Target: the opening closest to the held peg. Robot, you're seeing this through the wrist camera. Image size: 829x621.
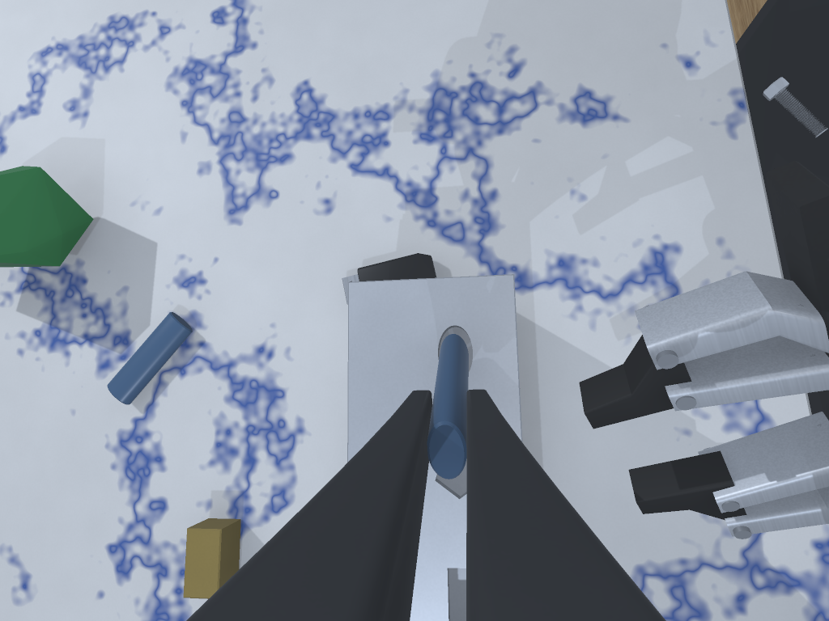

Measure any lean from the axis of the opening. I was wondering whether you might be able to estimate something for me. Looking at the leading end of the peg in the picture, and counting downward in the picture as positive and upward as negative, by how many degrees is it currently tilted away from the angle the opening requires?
-30°
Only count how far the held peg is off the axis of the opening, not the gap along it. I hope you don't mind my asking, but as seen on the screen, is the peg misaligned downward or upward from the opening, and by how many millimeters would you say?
Downward, 1 mm
